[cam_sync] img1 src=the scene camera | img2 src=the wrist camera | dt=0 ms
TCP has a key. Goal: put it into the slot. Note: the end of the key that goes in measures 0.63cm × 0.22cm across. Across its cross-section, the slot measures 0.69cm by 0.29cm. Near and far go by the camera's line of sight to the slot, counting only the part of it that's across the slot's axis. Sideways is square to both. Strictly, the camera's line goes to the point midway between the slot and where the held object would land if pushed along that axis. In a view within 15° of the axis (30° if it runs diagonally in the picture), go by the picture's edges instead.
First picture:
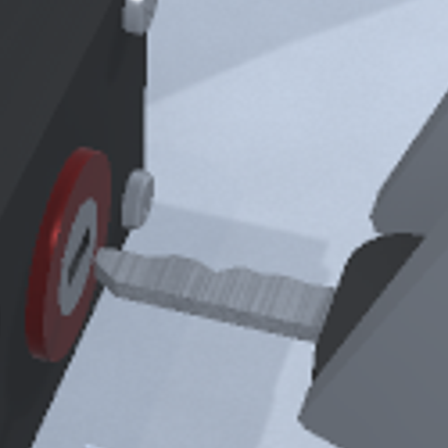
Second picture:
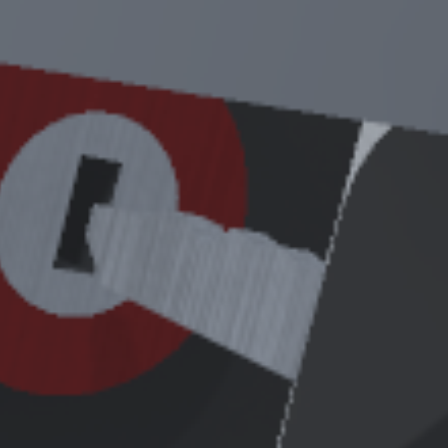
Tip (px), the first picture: (97, 262)
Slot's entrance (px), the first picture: (78, 256)
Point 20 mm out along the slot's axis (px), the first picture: (268, 300)
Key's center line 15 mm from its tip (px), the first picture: (239, 294)
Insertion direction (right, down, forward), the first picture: [-0.94, -0.21, 0.27]
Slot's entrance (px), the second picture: (87, 215)
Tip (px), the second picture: (106, 222)
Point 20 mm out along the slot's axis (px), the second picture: (269, 299)
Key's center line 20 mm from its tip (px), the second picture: (291, 309)
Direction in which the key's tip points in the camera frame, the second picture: [-0.57, -0.24, 0.78]
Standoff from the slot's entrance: 2.0 mm
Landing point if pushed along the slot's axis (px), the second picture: (89, 215)
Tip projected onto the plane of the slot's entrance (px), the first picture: (78, 257)

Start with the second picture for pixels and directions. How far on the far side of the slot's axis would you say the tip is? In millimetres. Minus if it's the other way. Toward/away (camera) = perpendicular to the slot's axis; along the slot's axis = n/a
+0.1

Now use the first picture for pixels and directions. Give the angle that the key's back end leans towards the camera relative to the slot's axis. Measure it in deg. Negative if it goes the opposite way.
0

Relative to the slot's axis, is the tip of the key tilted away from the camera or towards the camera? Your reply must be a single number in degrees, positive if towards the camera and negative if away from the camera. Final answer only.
0
